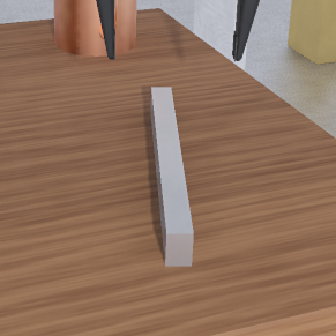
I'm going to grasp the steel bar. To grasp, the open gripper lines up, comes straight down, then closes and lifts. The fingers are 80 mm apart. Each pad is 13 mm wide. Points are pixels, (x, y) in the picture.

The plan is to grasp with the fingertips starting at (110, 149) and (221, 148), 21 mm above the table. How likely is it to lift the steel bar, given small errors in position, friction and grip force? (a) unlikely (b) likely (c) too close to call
c
